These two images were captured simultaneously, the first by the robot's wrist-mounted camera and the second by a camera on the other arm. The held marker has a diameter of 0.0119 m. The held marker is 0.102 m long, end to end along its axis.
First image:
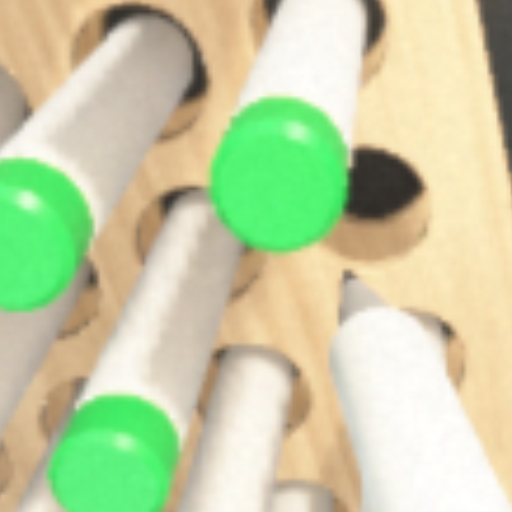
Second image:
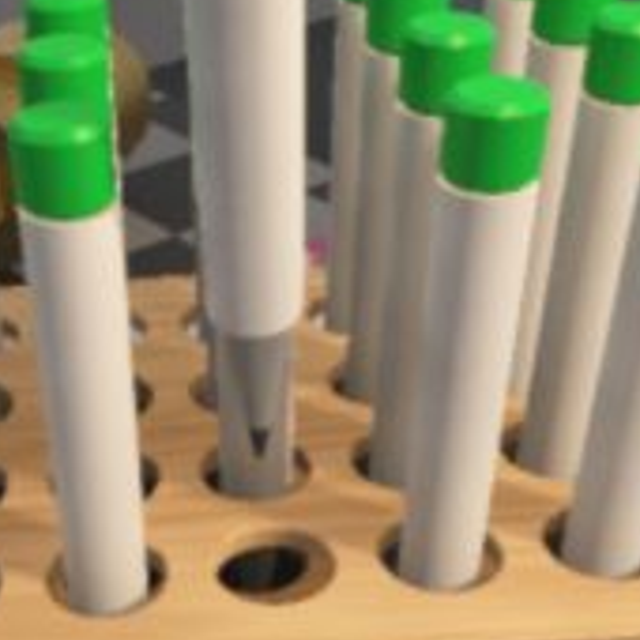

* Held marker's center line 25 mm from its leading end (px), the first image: (378, 353)
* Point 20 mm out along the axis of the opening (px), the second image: (275, 451)
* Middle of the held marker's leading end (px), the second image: (259, 454)

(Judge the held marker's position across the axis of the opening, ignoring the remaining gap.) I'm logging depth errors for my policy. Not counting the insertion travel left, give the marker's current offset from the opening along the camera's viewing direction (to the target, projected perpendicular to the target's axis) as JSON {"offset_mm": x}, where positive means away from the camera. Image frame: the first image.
{"offset_mm": 2.6}

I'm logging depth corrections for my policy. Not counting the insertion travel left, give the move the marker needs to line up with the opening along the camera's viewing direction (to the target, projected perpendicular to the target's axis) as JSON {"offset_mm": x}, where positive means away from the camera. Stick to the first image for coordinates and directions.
{"offset_mm": -2.6}
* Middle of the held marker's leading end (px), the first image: (346, 273)
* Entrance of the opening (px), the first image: (366, 211)
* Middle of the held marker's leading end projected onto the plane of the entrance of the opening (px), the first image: (351, 227)
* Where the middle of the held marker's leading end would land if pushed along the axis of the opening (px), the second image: (259, 552)

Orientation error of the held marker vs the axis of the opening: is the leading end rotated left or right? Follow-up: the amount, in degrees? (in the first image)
10° left

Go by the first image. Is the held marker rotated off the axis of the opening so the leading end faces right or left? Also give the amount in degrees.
10° left
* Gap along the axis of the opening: 17.7 mm
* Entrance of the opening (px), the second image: (273, 563)
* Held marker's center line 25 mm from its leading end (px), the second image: (254, 311)
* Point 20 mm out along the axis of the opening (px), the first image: (362, 262)

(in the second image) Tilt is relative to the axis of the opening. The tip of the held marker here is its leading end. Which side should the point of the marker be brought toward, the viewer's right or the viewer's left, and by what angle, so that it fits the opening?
The viewer's left, 2°

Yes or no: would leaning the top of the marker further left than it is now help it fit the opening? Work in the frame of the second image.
no
